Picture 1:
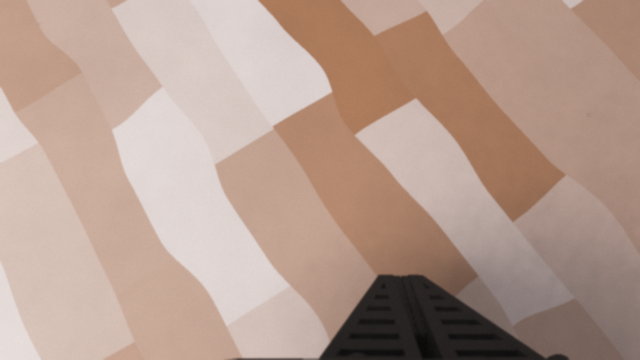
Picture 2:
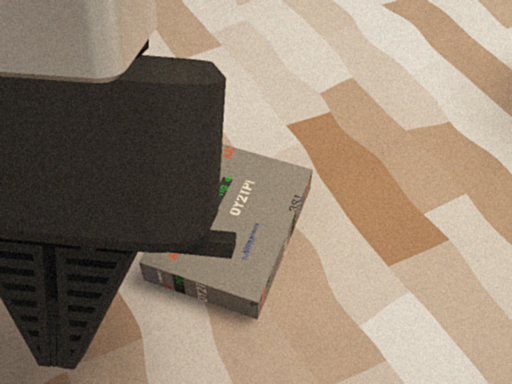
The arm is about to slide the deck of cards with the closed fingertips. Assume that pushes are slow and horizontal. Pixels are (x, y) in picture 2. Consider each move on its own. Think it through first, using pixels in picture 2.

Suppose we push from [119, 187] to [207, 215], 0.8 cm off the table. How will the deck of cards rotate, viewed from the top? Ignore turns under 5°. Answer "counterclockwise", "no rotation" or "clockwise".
Center of mass: [231, 222]
The line of the push goes through the center of mass.
That leaves almost no lever to turn it.
Answer: no rotation

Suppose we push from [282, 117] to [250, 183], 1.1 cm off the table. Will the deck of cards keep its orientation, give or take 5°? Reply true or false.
Center of mass: [231, 222]
The line of the push goes through the center of mass.
That leaves almost no lever to turn it.
Answer: true

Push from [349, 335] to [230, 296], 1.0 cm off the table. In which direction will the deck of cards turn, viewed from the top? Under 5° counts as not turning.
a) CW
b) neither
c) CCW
Center of mass: [231, 222]
Looking along the push, its line passes 4.0 cm left of the center of mass.
Pushing on the left turns it clockwise.
Answer: a

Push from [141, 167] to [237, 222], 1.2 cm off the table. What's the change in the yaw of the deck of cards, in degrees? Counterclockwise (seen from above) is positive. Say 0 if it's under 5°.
Center of mass: [231, 222]
The line of the push goes through the center of mass.
That leaves almost no lever to turn it.
Answer: 0
